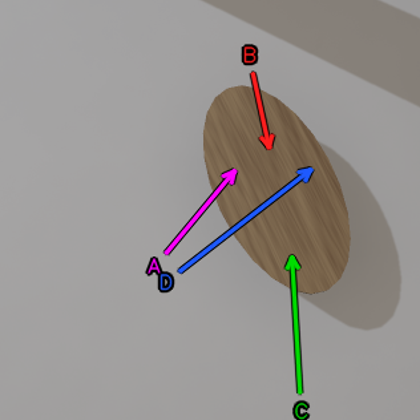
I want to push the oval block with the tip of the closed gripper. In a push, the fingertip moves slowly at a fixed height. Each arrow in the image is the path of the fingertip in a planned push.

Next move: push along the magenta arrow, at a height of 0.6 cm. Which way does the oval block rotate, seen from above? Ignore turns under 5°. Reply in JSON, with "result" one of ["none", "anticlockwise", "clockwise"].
{"result": "clockwise"}
